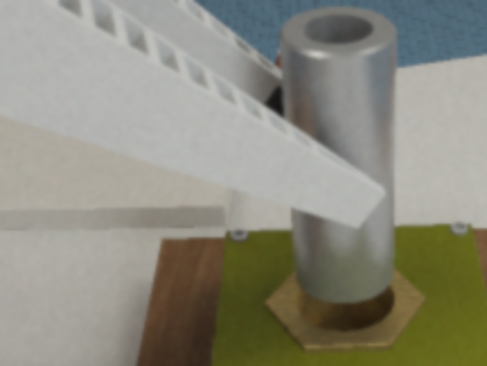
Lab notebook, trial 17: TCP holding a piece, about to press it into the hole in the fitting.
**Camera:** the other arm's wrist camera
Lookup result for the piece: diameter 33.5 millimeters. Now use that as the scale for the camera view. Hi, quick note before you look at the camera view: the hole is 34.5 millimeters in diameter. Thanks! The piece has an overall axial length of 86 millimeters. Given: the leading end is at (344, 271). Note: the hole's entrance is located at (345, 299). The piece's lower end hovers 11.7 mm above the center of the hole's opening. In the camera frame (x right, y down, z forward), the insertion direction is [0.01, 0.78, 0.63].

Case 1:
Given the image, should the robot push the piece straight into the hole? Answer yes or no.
Yes. It's lined up and straight, so slide it straight in.

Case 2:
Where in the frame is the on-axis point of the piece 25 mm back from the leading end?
(342, 209)

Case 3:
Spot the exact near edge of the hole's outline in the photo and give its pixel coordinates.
(346, 331)

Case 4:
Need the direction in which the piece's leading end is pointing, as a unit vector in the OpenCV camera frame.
[0.01, 0.78, 0.63]

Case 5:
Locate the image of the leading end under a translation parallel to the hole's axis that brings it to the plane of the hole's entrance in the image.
(345, 298)

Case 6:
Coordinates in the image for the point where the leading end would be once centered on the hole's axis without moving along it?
(344, 272)

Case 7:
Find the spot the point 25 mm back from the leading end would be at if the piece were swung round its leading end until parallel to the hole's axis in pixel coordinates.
(342, 209)
